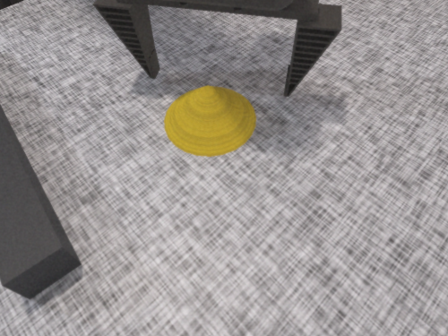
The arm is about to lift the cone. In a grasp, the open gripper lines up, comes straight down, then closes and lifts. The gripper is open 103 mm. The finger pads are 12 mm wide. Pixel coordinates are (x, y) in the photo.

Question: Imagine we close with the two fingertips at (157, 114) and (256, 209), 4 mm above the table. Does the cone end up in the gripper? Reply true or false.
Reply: false
